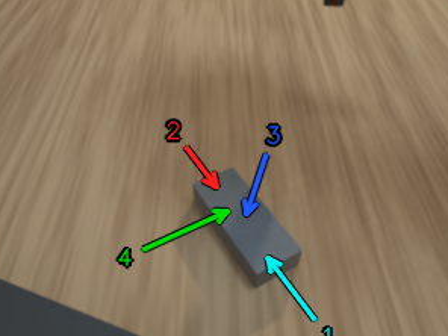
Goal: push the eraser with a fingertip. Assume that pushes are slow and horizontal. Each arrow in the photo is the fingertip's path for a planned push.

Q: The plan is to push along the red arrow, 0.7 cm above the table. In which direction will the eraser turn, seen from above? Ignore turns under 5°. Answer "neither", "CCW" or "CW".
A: neither

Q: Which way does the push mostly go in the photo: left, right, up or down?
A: down
